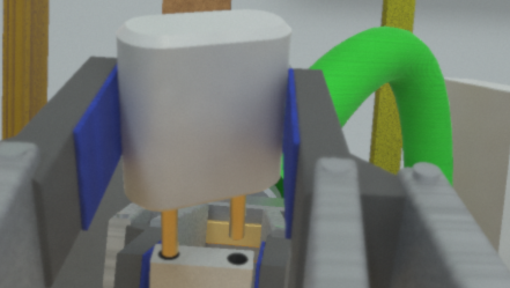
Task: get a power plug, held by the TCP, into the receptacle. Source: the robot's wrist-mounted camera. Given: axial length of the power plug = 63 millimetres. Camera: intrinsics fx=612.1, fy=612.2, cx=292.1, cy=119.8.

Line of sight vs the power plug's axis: 53°

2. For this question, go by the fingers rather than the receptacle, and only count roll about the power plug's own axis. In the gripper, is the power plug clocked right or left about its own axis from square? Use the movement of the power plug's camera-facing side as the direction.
Right
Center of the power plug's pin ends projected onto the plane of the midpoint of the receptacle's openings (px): x=203, y=260
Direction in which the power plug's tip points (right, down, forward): [-0.07, 0.90, 0.43]
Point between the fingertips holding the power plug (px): x=206, y=104

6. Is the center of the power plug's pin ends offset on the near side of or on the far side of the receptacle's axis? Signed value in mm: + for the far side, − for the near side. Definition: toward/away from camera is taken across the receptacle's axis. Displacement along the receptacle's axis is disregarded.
-2

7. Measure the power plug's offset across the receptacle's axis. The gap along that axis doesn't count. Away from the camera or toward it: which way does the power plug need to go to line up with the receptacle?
away
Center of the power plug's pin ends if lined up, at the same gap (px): x=204, y=240
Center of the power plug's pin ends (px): x=204, y=244

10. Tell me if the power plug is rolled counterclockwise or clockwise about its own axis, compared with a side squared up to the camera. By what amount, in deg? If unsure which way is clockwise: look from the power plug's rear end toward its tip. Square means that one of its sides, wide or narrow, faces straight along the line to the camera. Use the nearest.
Counterclockwise, 20°

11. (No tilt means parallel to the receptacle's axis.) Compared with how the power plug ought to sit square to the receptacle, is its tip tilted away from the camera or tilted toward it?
Away from the camera

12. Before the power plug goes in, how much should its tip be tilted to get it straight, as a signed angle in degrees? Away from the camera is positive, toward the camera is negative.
-3°

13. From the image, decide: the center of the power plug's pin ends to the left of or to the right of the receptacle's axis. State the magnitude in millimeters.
0 mm
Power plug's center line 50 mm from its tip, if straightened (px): x=215, y=69

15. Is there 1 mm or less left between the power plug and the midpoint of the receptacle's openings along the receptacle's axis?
No
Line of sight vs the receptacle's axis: 55°

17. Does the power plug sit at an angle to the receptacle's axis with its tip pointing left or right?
Right

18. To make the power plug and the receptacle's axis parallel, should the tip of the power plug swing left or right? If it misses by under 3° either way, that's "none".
none
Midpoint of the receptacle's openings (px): x=203, y=256
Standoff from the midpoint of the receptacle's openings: 5 mm

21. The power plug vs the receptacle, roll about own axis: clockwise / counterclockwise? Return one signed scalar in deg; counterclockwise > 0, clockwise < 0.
+25

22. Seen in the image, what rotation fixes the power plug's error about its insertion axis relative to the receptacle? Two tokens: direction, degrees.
clockwise 25
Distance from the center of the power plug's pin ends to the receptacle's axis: 2 mm
